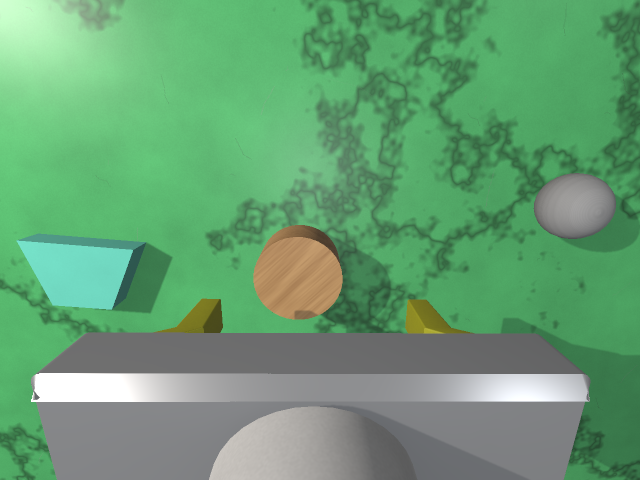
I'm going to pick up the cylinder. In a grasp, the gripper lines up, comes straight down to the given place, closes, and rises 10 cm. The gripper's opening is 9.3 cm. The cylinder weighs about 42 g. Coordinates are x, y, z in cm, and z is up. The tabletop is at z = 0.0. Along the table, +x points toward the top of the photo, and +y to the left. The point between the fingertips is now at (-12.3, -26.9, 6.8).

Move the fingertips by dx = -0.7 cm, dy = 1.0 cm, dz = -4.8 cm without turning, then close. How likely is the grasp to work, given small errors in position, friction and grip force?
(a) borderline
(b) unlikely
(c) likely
c

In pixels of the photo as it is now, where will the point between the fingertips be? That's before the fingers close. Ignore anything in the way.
(299, 288)
